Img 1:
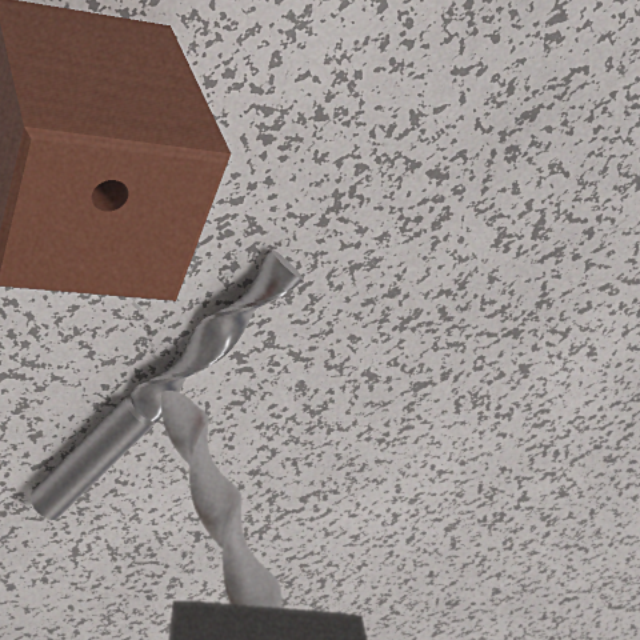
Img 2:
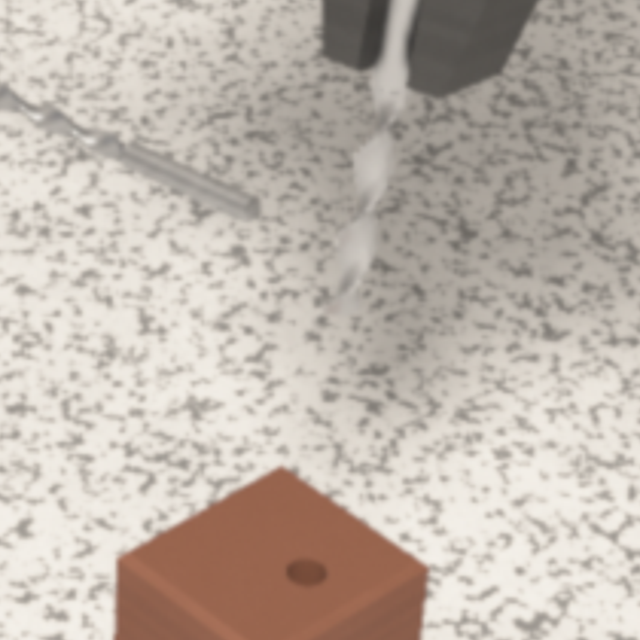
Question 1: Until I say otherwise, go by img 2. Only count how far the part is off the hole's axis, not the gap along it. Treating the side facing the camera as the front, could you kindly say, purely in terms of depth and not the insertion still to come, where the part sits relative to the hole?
In front of it

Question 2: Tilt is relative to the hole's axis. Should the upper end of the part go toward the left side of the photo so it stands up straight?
Yes

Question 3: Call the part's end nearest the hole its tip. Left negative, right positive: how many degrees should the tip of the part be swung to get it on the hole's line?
5.7°

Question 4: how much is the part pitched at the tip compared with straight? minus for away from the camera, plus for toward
-4.2°

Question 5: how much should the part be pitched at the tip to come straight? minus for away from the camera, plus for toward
+4.2°

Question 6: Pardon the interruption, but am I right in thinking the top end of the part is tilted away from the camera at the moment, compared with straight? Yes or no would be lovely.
No

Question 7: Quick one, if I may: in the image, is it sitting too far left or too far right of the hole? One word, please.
right

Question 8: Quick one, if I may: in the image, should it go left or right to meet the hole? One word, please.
left

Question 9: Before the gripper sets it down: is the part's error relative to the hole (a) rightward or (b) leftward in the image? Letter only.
a
